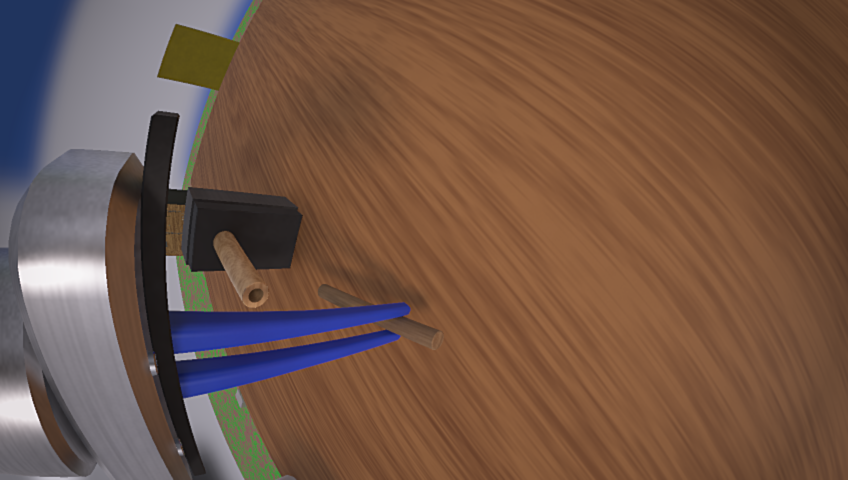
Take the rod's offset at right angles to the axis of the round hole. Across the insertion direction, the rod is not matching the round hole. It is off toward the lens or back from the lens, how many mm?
Back from the lens, 22.7 mm.
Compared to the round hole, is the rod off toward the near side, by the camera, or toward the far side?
Toward the far side, 22.7 mm.
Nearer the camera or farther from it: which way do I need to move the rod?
Nearer the camera.
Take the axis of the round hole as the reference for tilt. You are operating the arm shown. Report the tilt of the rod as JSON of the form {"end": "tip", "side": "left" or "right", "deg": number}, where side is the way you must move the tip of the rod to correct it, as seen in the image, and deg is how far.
{"end": "tip", "side": "right", "deg": 10.9}
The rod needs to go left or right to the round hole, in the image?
Left
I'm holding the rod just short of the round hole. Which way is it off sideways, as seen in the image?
Right.
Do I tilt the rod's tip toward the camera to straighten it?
Yes.
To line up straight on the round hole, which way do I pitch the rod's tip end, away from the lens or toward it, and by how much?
Toward the lens, 12.7°
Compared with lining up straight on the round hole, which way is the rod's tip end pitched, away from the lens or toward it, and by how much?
Away from the lens, 12.7°
